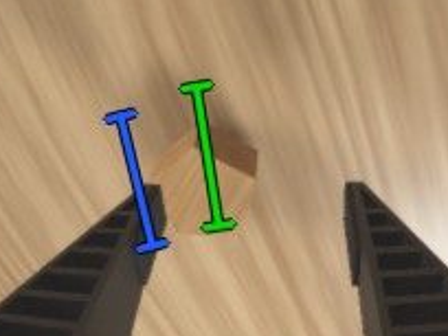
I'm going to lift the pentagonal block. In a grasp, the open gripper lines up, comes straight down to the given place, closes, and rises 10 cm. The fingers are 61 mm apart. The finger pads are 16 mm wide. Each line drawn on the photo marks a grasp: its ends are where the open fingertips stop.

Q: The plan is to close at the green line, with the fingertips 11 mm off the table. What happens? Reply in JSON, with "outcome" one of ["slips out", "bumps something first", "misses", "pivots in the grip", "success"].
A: {"outcome": "success"}
